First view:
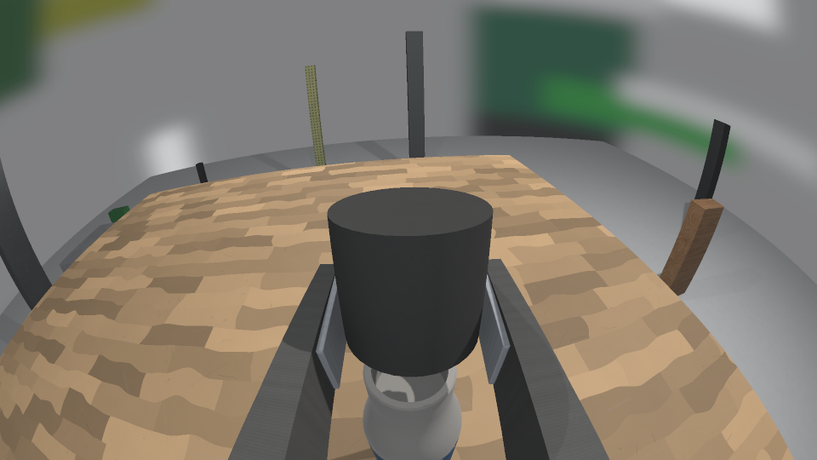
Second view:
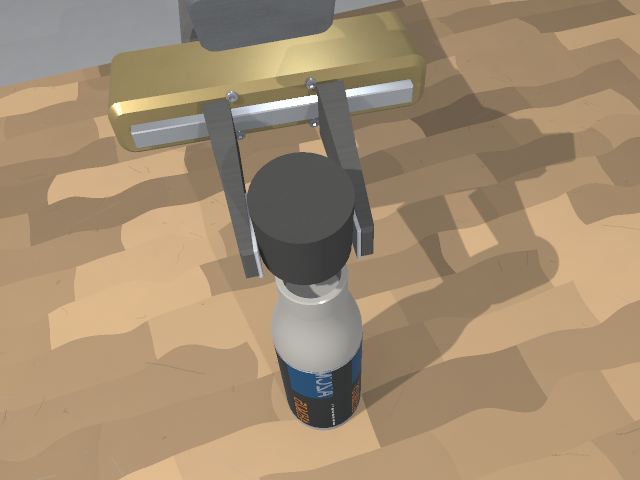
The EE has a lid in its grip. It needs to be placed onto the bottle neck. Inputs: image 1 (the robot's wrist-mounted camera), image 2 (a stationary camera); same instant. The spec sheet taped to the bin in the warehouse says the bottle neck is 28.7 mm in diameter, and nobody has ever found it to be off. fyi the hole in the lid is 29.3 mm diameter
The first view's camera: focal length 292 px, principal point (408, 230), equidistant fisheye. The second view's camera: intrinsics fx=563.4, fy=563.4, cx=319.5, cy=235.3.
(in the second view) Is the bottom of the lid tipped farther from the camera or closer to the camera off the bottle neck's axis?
Farther
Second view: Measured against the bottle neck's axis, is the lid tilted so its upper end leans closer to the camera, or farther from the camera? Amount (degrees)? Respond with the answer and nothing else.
10° closer
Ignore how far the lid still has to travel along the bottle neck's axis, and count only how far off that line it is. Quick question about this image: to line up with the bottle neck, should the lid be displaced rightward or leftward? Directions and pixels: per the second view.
It should be displaced rightward.
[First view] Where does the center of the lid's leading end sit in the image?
(412, 327)
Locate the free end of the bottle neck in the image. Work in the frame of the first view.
(409, 368)
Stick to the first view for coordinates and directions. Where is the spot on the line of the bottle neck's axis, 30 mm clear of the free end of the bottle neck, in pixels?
(406, 299)
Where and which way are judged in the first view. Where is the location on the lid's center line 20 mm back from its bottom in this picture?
(410, 257)
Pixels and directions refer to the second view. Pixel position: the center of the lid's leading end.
(305, 242)
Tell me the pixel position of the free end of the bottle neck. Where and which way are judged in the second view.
(311, 272)
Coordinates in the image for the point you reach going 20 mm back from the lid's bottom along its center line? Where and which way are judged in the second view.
(302, 215)
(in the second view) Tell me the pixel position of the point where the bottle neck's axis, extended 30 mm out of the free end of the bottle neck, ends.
(306, 224)
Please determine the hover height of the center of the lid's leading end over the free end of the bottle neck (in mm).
19.8
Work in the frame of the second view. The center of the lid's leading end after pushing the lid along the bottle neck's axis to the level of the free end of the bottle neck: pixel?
(308, 272)
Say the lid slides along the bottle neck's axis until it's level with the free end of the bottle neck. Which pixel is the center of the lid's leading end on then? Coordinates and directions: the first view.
(413, 368)
